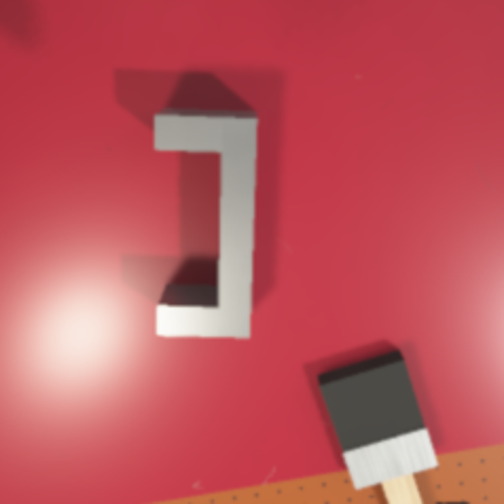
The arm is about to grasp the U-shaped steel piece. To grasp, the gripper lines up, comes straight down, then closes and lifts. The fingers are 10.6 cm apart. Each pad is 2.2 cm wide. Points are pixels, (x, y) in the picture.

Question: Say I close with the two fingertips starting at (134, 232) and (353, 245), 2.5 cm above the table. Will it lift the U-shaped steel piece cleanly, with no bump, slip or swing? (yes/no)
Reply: yes
